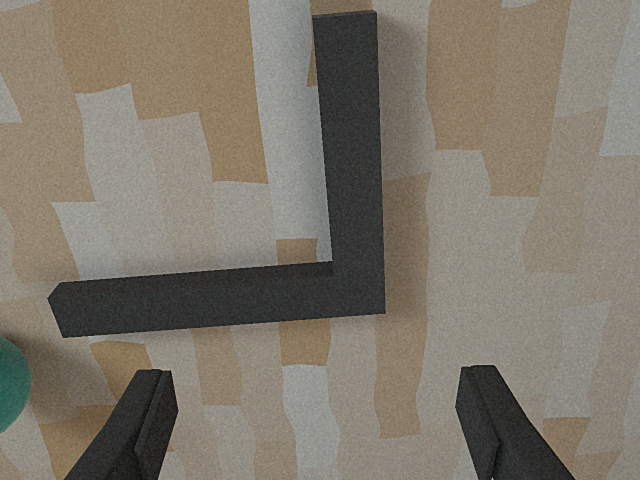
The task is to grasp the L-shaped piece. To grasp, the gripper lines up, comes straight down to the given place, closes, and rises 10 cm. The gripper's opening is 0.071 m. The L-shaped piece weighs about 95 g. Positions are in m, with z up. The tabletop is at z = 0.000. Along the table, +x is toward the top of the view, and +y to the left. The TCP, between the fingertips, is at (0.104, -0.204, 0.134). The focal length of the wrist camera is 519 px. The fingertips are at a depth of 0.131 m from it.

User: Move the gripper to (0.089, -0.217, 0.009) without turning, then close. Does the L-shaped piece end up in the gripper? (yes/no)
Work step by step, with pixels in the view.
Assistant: Open fingertips: (269, 225) and (417, 223)
Their height above the table: 0.009 m
Way in: clear.
The fingers overlap it by 0.006 m from their tips.
Width at the pads: 0.025 m
Once gripped, the pads press on it about 5° from head-on.
Weight: about 95 g
Center of mass: (270, 243), 0.043 m horizontally from the middle of where it's gripped
The pads can hold that.
Answer: yes

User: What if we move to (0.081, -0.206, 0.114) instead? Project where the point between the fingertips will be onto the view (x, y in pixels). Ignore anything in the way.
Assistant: (323, 398)

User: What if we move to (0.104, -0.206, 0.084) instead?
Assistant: (323, 281)

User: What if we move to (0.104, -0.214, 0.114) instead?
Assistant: (351, 338)
